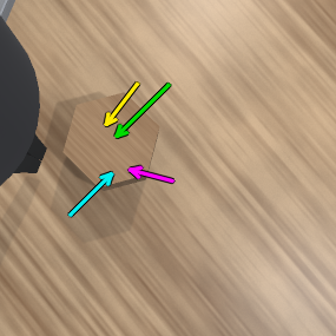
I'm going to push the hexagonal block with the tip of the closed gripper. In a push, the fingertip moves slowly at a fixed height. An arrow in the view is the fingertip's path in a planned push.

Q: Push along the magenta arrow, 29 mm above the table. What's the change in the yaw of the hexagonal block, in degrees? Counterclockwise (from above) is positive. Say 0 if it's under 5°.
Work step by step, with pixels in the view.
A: The push goes from (172, 181) to (130, 169).
In the view, it goes mostly left.
The center of mass is at (113, 144).
The push's line passes below the center of mass.
Pushing left, below the center of mass, turns it clockwise.
Answer: -11
